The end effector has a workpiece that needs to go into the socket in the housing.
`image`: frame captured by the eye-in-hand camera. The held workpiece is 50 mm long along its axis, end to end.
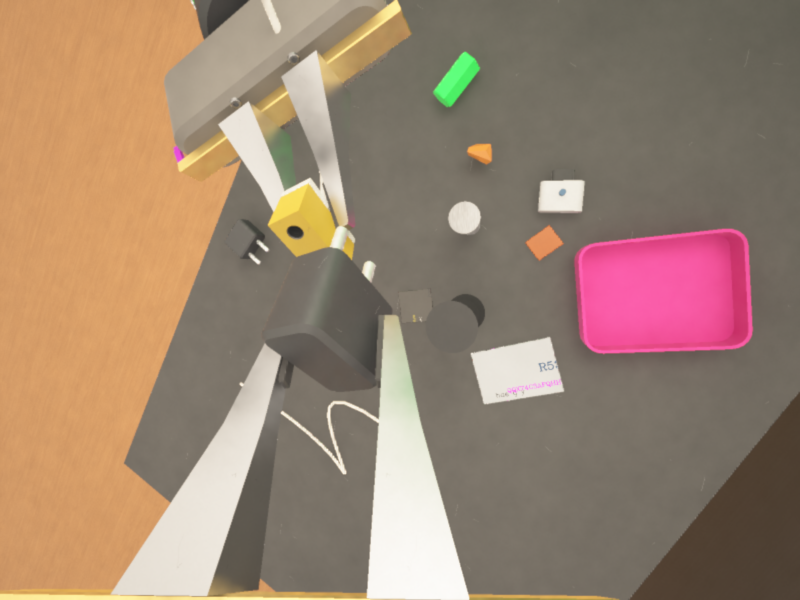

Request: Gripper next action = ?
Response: Swing the workpiece's back end 5° right and 9° towards the camera, pivoting on its tip. Move the workpiece 16.4 mm left and 7.2 mm away from the camera. Then guide it straight in.
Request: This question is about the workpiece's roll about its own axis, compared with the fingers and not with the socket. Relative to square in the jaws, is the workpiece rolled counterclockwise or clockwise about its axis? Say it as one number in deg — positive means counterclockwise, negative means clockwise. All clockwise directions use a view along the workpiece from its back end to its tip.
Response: 26
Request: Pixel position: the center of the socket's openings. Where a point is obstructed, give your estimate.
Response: x=311, y=250
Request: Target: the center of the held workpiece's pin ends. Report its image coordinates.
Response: x=356, y=248
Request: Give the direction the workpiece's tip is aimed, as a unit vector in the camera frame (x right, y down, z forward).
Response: [0.13, -0.79, 0.60]
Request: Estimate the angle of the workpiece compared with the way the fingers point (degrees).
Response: 7
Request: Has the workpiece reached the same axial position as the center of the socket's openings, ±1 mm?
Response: Yes
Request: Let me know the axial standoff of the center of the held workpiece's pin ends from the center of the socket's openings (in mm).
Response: 0.9
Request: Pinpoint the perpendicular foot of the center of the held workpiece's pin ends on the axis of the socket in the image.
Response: x=310, y=252
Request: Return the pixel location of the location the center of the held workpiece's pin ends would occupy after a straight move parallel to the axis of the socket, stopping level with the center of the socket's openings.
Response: x=357, y=246
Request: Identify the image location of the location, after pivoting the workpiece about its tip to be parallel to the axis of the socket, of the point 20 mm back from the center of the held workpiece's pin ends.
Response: x=351, y=284
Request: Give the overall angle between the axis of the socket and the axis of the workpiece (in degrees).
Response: 10
